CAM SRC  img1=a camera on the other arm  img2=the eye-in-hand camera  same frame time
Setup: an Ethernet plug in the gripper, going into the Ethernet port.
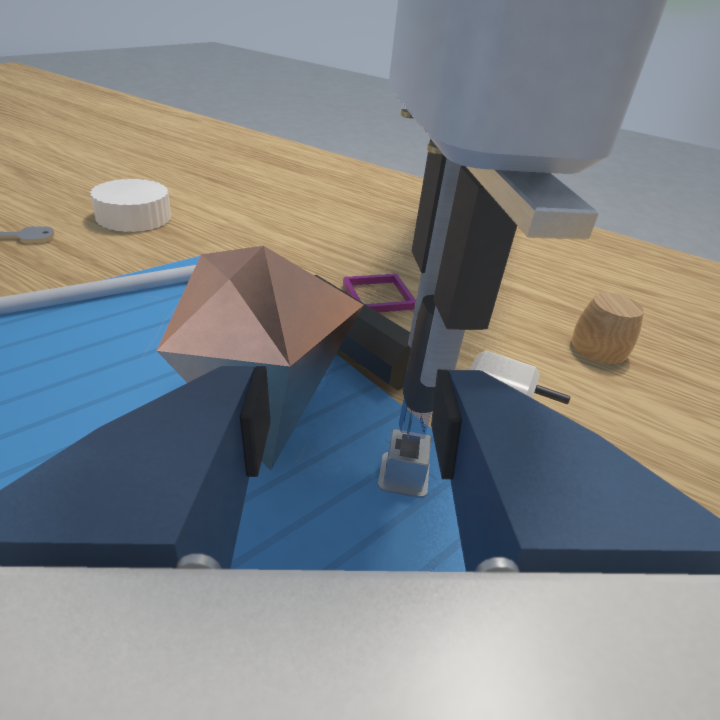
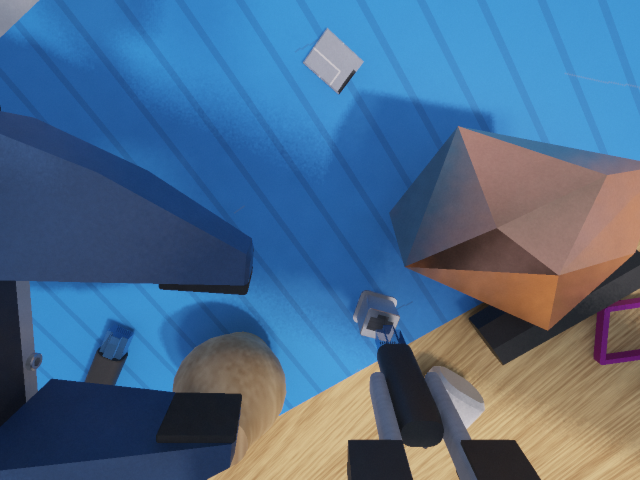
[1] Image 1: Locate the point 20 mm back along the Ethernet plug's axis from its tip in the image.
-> x=421, y=389
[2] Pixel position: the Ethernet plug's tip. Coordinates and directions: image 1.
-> x=413, y=428
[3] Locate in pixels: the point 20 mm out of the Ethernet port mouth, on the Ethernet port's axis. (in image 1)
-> x=418, y=408
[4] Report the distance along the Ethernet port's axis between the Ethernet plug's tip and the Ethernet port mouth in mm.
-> 7.3 mm
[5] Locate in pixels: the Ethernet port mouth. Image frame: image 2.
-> x=380, y=325
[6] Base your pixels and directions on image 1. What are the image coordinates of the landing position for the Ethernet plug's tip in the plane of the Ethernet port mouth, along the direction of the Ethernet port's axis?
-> x=410, y=441
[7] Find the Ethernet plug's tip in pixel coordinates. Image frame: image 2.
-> x=387, y=334
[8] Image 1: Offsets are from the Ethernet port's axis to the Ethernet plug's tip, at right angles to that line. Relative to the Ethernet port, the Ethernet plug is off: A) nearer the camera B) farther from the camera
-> B
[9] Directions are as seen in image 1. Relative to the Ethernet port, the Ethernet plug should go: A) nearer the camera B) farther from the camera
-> A
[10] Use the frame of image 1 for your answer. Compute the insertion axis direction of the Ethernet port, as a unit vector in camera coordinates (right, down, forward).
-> [-0.09, 0.79, 0.60]
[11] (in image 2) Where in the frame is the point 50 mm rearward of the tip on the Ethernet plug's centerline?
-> x=416, y=418
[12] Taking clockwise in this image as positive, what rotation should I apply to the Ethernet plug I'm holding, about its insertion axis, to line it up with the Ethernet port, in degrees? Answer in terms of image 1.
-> +16°
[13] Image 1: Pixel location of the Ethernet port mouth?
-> x=410, y=446
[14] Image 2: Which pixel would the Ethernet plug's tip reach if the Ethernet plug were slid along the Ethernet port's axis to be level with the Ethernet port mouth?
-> x=384, y=326
